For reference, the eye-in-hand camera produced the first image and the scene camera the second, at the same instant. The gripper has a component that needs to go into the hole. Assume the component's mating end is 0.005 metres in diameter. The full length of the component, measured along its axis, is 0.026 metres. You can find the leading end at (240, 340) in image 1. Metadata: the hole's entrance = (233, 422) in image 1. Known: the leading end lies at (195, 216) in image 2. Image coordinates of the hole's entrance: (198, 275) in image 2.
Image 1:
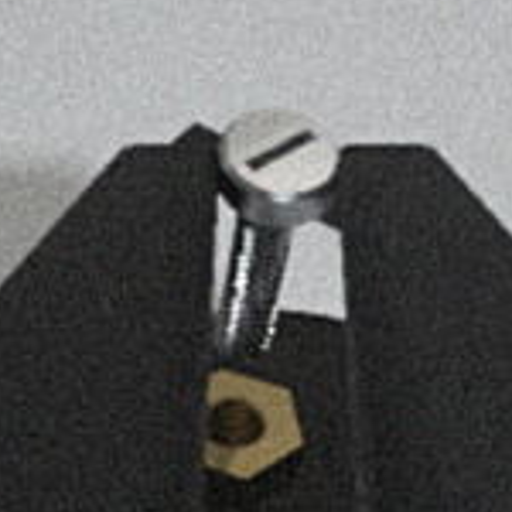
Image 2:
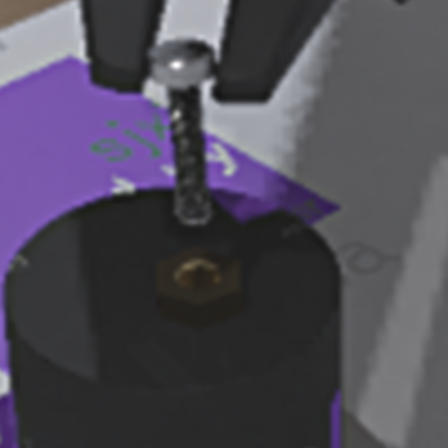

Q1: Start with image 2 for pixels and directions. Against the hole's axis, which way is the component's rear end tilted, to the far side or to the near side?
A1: far side
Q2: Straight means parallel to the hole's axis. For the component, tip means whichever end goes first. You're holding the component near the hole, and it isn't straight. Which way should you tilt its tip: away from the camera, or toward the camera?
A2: away
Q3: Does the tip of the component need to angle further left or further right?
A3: Further left
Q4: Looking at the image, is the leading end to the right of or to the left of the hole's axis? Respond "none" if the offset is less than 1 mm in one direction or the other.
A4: none
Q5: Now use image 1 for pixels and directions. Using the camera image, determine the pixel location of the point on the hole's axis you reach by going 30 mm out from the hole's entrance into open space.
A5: (250, 169)
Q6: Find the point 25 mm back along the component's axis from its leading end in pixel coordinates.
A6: (280, 154)
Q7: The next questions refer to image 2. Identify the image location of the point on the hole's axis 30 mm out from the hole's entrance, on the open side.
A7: (192, 102)
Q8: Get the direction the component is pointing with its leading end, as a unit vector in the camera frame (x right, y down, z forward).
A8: [0.09, 0.91, 0.41]
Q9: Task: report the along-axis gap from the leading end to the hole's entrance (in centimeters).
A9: 1.1 cm
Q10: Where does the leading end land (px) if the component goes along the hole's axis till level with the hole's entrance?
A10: (197, 276)
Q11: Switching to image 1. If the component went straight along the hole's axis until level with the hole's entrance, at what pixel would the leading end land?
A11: (234, 421)
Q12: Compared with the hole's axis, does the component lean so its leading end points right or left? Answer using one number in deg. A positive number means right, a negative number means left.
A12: -5
